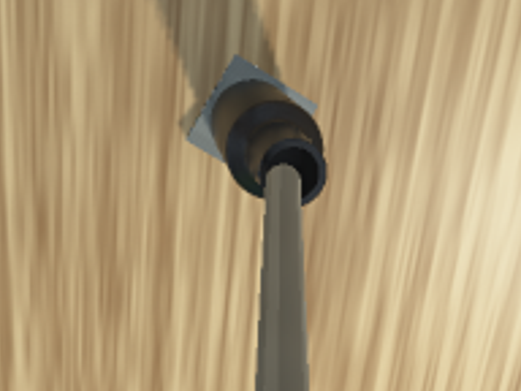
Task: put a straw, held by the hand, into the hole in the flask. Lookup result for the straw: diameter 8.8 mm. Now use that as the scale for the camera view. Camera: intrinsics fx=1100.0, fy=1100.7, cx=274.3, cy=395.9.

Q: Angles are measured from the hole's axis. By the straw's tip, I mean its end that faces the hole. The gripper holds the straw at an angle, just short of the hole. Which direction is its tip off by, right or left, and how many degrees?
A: Right, 8 degrees
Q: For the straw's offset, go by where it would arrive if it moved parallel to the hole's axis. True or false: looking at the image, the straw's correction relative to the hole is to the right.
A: True
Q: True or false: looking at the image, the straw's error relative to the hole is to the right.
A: False
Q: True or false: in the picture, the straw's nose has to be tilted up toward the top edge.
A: False
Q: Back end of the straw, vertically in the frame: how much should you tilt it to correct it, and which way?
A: 7°, up
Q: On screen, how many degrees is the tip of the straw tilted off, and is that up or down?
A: 7°, up
